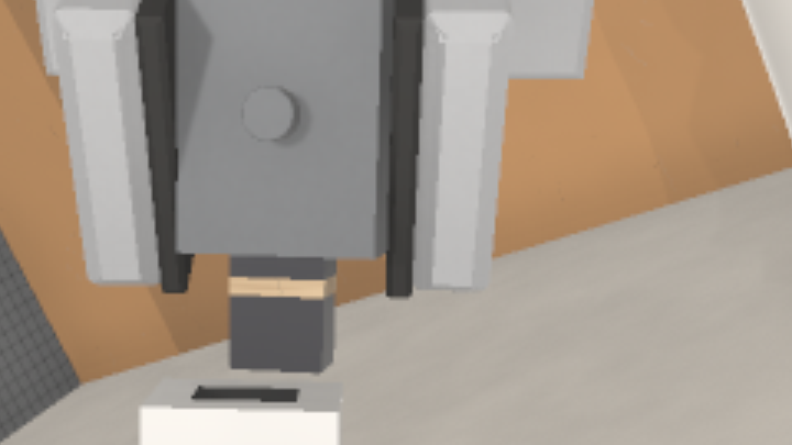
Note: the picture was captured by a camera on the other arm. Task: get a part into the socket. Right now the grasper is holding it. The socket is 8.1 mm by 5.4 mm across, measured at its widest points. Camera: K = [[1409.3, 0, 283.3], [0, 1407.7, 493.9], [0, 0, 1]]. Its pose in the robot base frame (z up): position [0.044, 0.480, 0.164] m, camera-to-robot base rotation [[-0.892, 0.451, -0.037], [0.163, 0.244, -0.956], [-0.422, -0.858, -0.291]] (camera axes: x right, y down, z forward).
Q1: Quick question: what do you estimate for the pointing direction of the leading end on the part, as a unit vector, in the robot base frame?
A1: [0.44, -0.01, -0.90]
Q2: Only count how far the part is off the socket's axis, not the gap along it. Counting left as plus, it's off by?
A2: -3 mm
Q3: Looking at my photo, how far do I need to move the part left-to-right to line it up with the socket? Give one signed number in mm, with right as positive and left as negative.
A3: -3 mm
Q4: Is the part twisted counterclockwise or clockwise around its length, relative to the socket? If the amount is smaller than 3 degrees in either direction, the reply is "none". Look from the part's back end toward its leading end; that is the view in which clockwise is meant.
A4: clockwise
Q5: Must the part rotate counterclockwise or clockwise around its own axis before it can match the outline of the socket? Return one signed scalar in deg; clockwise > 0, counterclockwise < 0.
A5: -9
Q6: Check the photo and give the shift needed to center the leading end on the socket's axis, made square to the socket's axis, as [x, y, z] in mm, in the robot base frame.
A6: [2.4, -0.5, 1.2]
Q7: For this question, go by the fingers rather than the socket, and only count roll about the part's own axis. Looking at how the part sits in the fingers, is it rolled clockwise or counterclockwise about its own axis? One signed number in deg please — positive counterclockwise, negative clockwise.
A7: -9
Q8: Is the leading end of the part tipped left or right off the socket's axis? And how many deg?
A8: 0 degrees
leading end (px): [281, 366]
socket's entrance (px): [246, 394]
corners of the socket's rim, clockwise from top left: [198, 386], [300, 388], [296, 402], [189, 399]
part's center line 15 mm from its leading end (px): [284, 168]
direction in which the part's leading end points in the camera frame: [-0.01, 0.97, 0.25]
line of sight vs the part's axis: 81 degrees
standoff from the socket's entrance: 2 mm
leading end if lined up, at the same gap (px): [246, 366]
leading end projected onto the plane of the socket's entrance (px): [281, 394]
